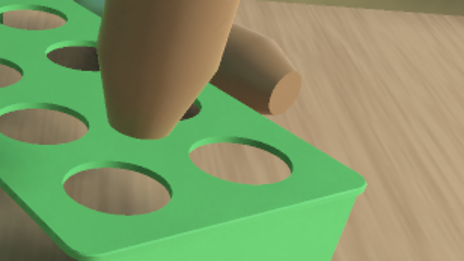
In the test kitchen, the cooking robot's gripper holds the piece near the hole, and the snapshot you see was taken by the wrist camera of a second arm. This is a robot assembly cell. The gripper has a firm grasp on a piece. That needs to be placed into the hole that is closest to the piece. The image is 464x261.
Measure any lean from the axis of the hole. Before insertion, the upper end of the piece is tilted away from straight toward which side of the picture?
Right
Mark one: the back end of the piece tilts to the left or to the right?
right
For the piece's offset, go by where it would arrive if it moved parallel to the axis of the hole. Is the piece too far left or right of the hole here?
right
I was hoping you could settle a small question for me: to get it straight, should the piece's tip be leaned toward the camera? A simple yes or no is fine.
Yes
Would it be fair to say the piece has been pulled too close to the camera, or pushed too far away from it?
pulled
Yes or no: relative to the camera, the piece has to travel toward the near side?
No
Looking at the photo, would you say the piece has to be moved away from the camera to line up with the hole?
Yes
